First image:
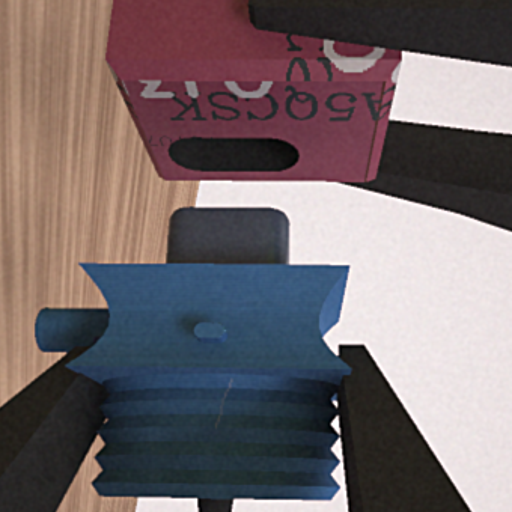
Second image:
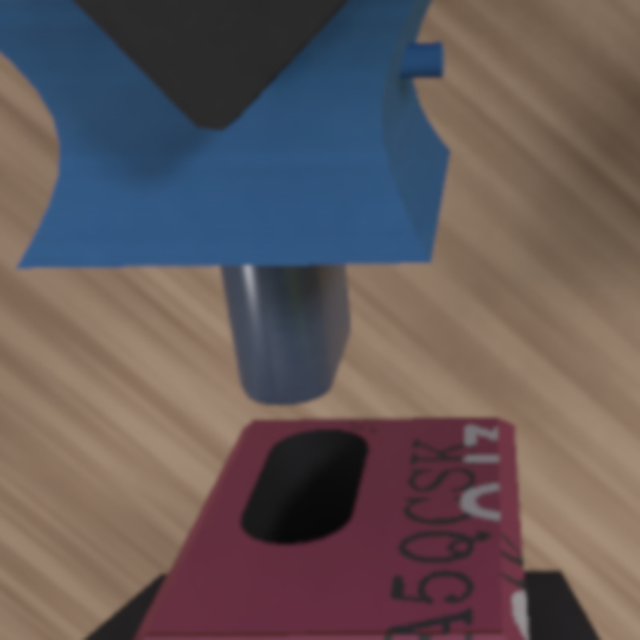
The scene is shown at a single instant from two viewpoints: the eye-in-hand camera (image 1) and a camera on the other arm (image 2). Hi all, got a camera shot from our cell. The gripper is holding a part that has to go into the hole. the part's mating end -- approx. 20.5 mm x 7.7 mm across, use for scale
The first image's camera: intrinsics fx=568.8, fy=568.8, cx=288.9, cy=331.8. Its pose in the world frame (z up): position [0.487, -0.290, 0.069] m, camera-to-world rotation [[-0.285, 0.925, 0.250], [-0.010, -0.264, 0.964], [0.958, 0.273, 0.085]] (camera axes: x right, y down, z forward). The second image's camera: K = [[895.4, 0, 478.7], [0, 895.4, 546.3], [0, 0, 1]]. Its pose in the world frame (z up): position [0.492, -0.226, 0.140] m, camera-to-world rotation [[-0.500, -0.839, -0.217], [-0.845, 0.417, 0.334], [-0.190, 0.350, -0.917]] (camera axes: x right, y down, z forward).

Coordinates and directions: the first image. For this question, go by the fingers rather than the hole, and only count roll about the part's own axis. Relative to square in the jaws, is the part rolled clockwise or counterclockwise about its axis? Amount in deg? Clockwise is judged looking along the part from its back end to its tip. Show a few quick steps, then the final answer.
Across its tip, its midline runs from [173, 217] to [286, 217]
Square in the fingers, that would run from [173, 217] to [286, 217]
So it's rolled about 0°
So: 0°
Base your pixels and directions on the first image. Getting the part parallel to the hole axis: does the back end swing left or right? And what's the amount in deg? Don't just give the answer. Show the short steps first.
Tip at [229, 217]
30 mm back along its center line: [221, 392]
If it were straight, that would be at [219, 392]
The difference has a component of 1.2 px right
At about 6.48 px/mm, that's 1.2 / 6.48 = 0.2 mm
Its back end leans asin(0.2 / 30) = 0° that way
So: 0°
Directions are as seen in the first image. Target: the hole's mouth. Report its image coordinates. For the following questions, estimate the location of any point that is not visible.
[233, 155]
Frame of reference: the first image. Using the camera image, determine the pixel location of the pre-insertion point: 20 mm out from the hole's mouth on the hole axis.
[227, 259]
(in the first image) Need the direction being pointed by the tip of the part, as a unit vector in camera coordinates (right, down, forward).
[0.02, -0.96, 0.28]
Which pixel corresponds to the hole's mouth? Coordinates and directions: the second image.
[308, 480]
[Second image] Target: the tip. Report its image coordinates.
[301, 360]
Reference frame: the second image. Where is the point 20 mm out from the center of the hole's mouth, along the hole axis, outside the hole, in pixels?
[281, 278]
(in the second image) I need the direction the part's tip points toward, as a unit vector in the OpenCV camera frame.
[0.01, 0.83, 0.56]
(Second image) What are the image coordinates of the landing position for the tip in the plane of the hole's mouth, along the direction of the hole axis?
[316, 480]
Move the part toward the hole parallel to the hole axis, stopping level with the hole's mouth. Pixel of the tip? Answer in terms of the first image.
[233, 152]
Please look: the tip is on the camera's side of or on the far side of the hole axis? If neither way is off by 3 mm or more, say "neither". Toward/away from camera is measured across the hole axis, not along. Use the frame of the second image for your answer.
neither
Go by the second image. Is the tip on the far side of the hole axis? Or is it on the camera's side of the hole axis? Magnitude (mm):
camera's side, 0.2 mm
